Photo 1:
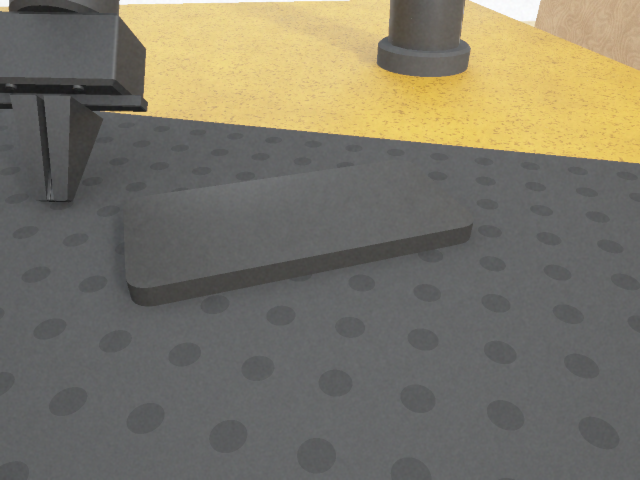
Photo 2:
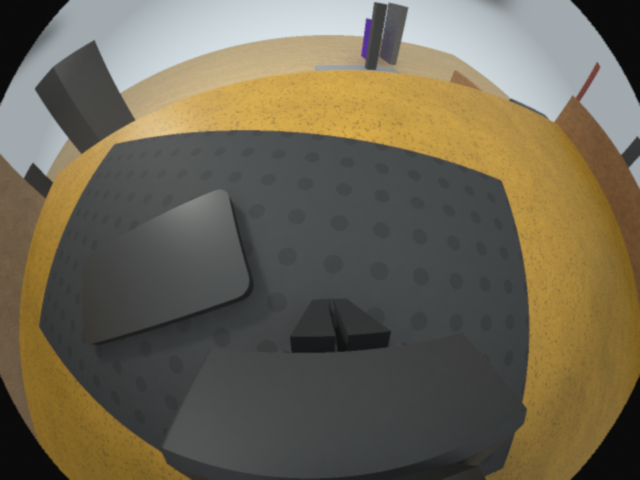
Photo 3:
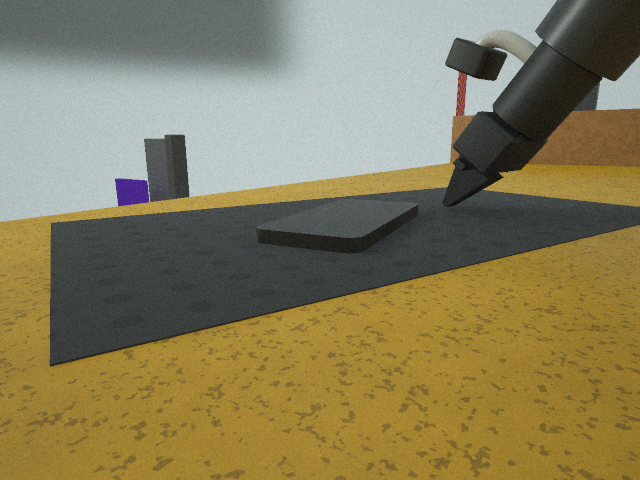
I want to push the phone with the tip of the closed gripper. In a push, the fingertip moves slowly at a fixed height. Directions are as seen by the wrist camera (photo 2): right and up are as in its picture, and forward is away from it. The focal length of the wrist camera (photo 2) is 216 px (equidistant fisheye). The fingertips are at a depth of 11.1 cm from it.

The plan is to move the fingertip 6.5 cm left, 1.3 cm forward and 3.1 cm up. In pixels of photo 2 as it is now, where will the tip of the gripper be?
(222, 244)

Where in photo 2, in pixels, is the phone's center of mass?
(141, 275)

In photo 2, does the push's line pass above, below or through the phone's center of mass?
Above it

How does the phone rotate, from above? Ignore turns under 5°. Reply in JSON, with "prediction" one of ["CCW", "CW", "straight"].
{"prediction": "CCW"}

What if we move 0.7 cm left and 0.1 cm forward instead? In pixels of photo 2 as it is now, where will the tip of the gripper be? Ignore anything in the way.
(315, 302)

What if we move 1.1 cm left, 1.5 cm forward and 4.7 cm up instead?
(309, 217)
